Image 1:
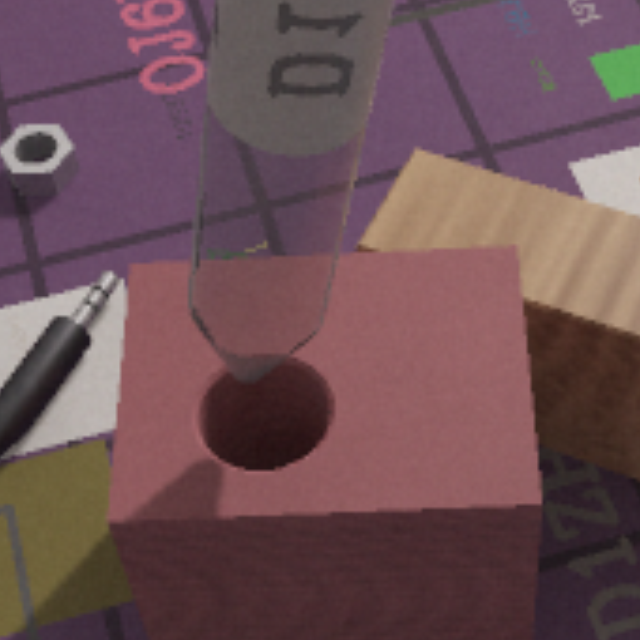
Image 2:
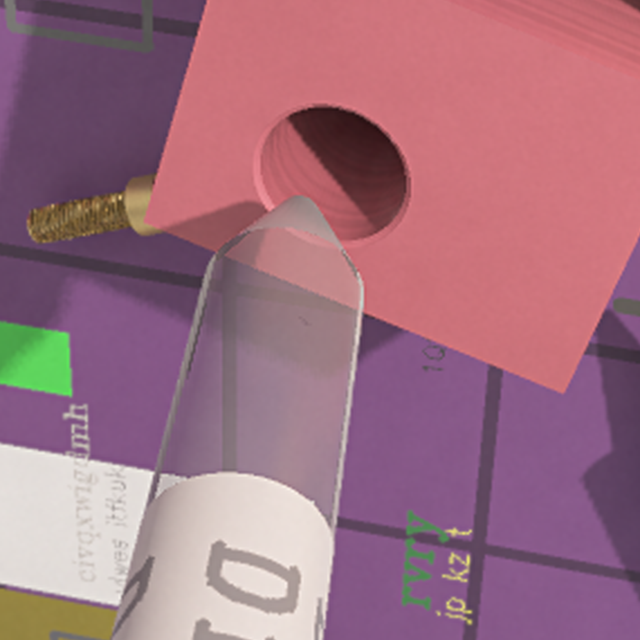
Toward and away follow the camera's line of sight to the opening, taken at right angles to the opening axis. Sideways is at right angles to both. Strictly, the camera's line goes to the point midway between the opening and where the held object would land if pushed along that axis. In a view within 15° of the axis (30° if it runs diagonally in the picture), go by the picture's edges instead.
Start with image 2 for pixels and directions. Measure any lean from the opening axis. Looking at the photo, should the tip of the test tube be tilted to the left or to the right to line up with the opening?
To the right.
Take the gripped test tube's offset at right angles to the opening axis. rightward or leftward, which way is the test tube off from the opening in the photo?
leftward
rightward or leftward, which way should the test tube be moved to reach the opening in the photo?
rightward
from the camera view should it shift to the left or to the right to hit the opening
to the right
